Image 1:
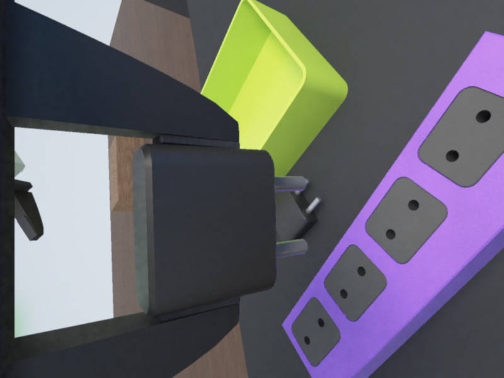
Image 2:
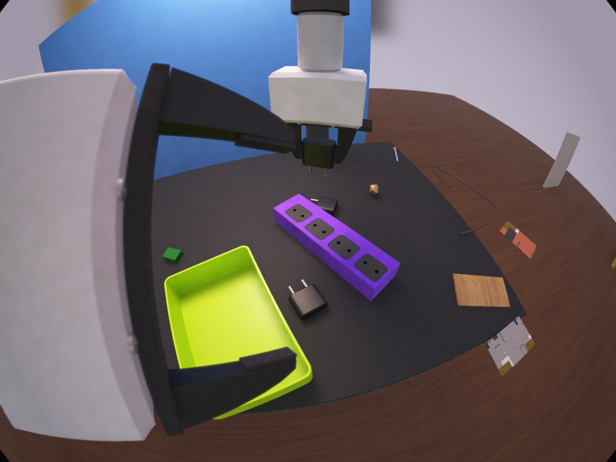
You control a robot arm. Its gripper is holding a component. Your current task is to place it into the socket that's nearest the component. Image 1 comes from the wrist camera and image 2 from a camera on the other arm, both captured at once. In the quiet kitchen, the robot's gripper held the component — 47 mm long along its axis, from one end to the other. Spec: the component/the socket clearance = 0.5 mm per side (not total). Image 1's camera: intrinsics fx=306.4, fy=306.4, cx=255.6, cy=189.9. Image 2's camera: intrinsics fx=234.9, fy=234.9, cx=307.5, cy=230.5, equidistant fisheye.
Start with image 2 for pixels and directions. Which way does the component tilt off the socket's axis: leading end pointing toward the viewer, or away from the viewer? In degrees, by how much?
4° away
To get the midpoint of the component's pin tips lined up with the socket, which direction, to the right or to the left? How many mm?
0.7 mm right
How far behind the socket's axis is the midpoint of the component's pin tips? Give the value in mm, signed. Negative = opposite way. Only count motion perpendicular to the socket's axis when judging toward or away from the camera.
+14.1
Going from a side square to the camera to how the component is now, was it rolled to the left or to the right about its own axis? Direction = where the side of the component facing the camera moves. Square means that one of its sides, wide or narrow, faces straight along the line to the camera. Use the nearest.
Left
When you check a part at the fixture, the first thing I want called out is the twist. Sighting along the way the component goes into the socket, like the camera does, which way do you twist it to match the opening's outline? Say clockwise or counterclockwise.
clockwise
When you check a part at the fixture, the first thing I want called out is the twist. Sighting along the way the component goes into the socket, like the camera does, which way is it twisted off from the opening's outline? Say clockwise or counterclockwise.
counterclockwise
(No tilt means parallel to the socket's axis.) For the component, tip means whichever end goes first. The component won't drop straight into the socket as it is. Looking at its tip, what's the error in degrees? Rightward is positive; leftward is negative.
-4°
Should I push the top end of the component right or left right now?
Left
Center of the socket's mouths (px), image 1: (401, 220)
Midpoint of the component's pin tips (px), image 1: (303, 214)
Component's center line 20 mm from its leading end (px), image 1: (246, 220)
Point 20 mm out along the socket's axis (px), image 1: (378, 220)
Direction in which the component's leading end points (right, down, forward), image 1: [0.84, -0.03, 0.53]
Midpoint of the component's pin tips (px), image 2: (317, 174)
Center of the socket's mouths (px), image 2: (319, 228)
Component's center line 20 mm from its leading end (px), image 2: (318, 160)
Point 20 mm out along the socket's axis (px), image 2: (319, 218)
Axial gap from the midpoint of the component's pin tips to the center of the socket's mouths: 81.4 mm
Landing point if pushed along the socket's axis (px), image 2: (318, 221)
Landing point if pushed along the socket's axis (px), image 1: (430, 215)
